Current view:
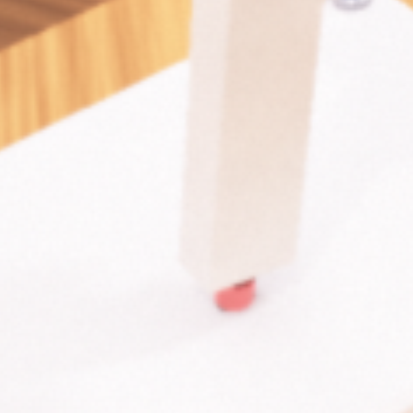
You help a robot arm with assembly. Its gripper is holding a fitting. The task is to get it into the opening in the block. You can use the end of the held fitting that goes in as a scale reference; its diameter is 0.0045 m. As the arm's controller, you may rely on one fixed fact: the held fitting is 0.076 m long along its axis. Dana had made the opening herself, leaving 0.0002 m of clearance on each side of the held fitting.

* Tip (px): (233, 299)
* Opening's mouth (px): (234, 297)
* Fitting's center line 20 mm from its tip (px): (245, 159)
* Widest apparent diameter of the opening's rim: 43 px
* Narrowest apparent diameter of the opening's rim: 28 px
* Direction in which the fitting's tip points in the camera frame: [-0.18, 0.75, 0.64]
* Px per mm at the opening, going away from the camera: 5.8
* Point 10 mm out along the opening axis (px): (219, 233)
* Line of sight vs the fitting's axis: 50°
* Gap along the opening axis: 1.1 mm
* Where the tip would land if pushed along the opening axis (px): (235, 306)
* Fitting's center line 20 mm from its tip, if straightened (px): (202, 165)
